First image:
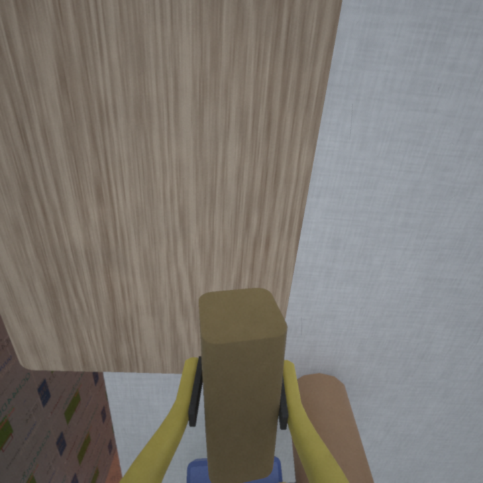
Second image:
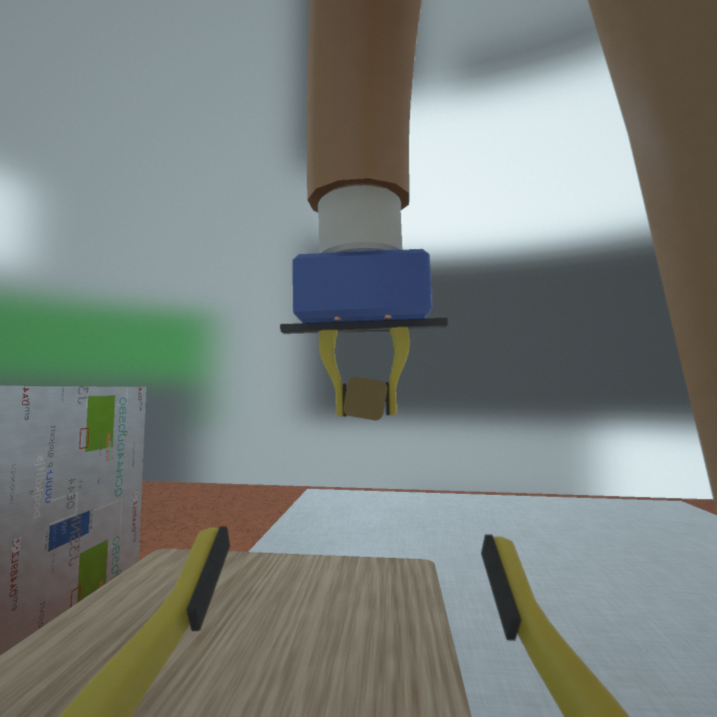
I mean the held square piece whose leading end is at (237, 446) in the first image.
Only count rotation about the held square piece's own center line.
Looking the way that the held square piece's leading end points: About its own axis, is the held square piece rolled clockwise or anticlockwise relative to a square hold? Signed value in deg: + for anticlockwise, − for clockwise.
12
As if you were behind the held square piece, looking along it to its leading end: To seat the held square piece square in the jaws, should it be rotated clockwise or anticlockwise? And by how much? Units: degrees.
clockwise, 12 degrees
